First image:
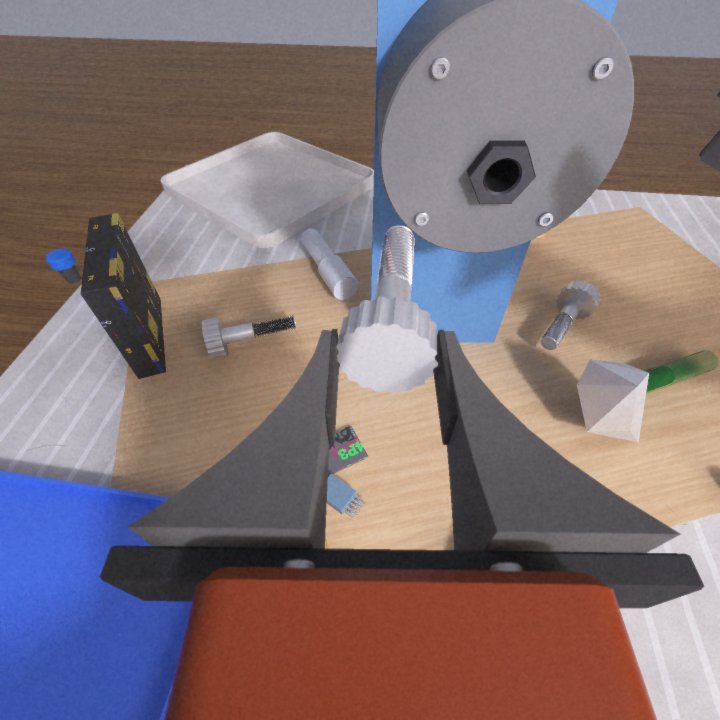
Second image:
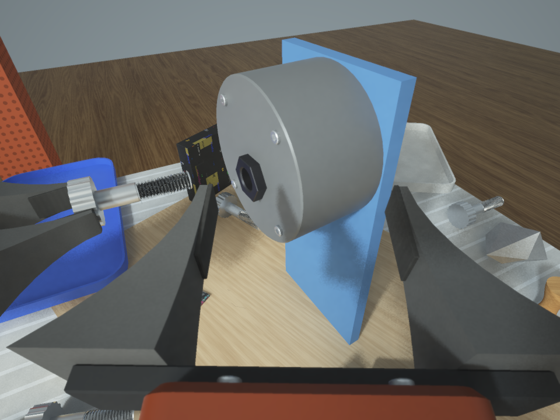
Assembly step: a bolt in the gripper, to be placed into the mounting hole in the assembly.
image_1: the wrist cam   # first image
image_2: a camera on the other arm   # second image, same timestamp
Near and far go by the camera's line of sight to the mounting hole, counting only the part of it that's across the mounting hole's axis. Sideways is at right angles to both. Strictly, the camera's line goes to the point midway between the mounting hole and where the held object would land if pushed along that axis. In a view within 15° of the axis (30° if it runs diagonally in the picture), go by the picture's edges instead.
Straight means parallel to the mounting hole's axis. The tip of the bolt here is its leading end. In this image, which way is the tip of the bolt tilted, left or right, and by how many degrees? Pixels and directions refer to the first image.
Right, 5 degrees
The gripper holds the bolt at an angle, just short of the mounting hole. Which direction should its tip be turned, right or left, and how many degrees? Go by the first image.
Left, 5 degrees
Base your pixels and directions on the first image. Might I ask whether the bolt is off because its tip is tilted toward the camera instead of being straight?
No
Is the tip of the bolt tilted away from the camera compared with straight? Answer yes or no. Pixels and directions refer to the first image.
yes
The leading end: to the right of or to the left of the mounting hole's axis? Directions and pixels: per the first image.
left
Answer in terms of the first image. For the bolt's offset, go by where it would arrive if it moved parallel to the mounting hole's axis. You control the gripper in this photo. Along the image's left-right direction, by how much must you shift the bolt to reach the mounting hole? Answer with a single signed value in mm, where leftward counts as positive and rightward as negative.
-42.3 mm
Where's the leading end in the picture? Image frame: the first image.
[399, 238]
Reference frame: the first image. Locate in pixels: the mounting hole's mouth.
[502, 177]
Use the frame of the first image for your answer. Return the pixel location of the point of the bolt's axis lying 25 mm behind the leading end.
[394, 278]
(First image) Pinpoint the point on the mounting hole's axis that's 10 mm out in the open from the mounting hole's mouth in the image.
[508, 190]
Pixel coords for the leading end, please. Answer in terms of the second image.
[189, 179]
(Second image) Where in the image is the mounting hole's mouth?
[245, 179]
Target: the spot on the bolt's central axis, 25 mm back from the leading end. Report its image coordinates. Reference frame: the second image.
[148, 189]
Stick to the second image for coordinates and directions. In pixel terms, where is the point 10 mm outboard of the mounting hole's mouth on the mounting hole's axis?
[229, 185]
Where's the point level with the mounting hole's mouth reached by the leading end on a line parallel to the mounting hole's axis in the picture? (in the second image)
[218, 170]
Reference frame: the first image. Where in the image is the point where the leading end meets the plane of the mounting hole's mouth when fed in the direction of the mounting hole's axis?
[396, 211]
